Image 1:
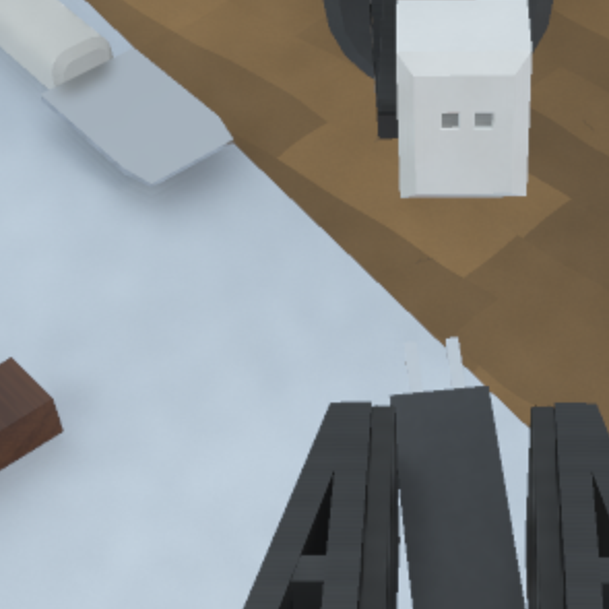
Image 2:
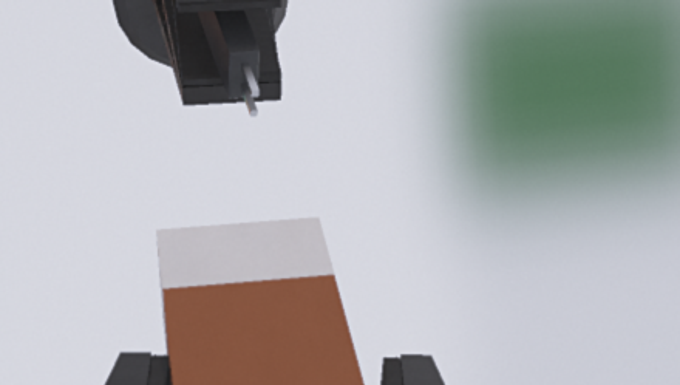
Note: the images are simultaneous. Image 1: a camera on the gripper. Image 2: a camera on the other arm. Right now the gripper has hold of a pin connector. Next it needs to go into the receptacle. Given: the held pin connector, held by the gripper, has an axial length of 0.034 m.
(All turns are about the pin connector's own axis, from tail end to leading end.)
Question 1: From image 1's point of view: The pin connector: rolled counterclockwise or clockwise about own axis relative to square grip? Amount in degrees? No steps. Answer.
1 degree counterclockwise
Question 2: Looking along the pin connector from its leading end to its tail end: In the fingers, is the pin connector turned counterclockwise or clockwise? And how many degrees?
1 degree clockwise
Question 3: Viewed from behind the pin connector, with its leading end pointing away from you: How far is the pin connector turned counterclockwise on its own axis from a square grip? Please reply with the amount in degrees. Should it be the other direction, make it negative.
1
